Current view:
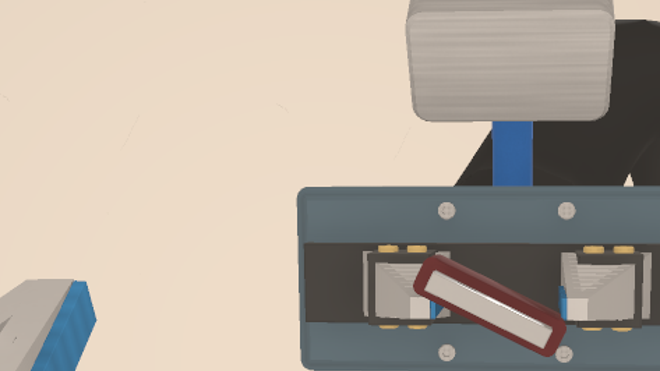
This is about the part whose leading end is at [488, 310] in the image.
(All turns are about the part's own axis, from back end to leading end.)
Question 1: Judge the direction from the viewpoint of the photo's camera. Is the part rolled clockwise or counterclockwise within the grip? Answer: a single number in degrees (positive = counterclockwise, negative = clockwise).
-26
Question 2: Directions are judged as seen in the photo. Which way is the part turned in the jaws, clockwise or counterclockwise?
clockwise
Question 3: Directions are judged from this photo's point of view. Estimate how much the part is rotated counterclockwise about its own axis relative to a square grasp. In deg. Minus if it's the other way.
-26
